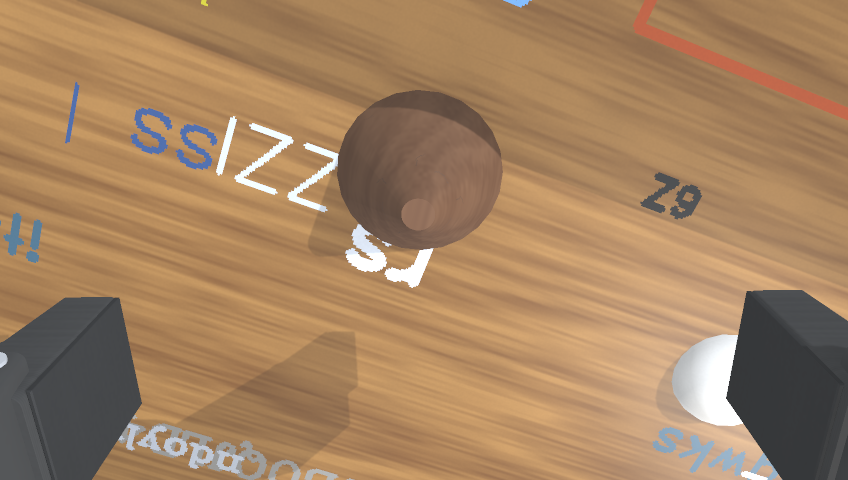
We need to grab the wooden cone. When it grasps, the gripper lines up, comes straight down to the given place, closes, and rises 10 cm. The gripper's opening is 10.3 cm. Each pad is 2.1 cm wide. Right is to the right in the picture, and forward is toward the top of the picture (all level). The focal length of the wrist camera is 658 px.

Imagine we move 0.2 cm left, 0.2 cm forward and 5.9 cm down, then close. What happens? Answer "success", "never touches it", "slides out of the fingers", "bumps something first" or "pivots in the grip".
never touches it
